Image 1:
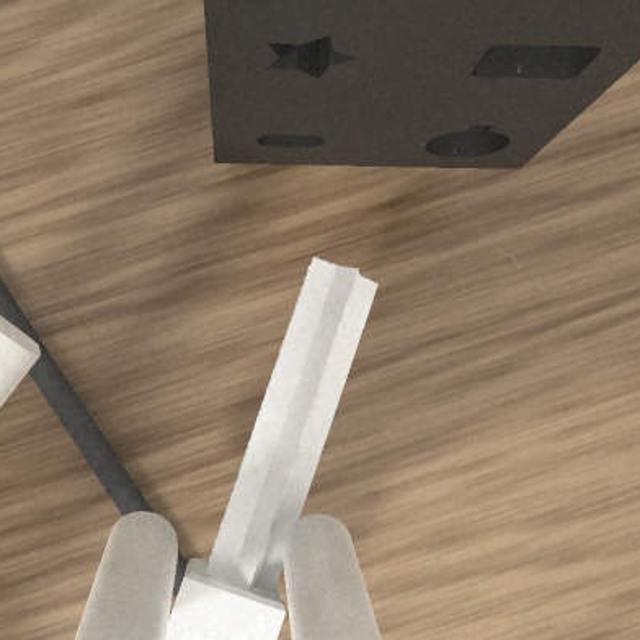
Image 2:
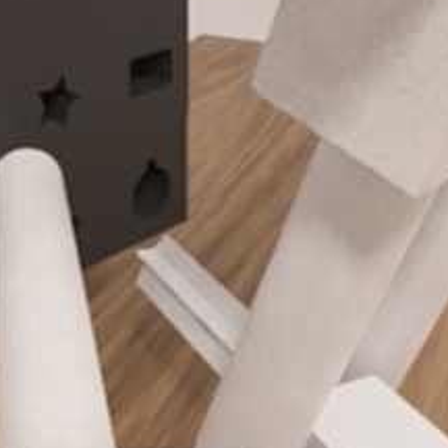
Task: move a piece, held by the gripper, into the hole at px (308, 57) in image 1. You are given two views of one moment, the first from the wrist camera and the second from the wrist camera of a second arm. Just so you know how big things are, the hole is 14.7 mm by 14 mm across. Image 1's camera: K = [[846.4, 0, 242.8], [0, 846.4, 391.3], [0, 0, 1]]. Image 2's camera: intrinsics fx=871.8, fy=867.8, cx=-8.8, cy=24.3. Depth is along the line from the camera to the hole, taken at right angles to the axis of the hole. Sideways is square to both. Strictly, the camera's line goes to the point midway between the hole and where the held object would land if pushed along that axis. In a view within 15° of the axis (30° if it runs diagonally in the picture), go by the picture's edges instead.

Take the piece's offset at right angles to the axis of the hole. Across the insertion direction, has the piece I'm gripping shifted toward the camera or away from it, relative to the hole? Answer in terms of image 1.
It has shifted away from the camera.

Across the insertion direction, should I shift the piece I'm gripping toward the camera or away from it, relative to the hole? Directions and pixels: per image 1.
I should shift it toward the camera.

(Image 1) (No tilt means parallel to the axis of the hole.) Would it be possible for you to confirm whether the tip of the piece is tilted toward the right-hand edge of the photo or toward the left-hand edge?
It is tilted toward the right-hand edge.

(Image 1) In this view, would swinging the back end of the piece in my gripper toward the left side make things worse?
Yes

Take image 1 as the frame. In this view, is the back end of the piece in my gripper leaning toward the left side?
Yes

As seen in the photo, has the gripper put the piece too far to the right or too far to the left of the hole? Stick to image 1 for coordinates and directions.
It has put it too far to the right.

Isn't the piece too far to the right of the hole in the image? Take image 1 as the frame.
Yes

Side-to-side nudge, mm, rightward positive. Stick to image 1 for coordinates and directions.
-6 mm
